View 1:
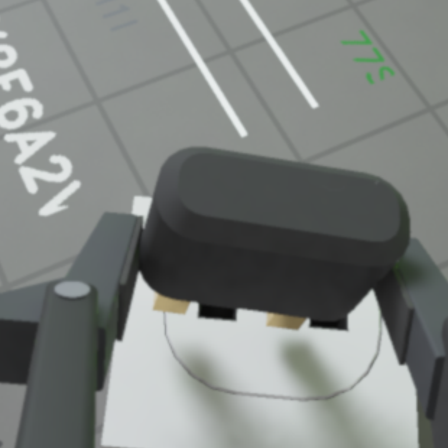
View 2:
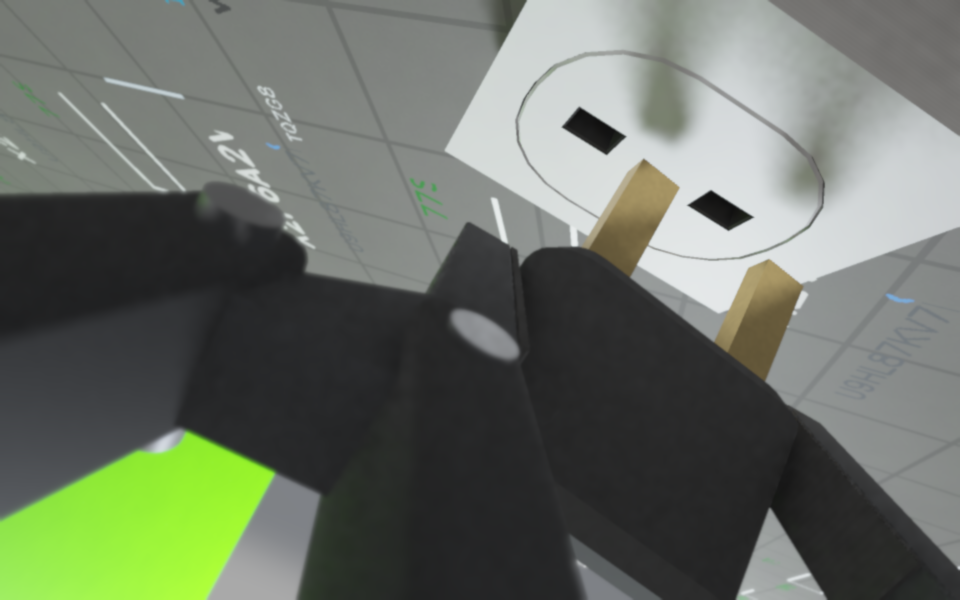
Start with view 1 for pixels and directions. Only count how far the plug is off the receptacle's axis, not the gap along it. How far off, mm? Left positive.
9.0 mm
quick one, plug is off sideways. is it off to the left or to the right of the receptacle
to the left
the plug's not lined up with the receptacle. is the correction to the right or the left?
to the right
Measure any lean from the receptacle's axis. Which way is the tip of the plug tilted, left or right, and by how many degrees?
Left, 8 degrees
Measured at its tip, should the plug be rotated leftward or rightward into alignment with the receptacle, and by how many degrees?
Rightward, 8°
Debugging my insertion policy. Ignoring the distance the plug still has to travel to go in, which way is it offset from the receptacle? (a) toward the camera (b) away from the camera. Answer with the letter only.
a
